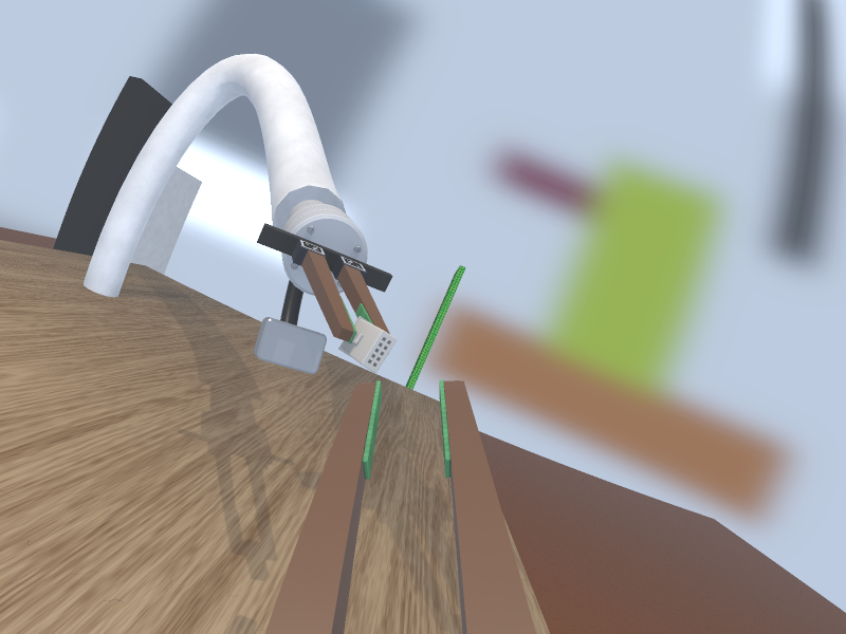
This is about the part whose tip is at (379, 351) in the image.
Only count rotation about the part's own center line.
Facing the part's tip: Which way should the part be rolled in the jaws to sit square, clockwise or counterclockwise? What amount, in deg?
12.9° counterclockwise
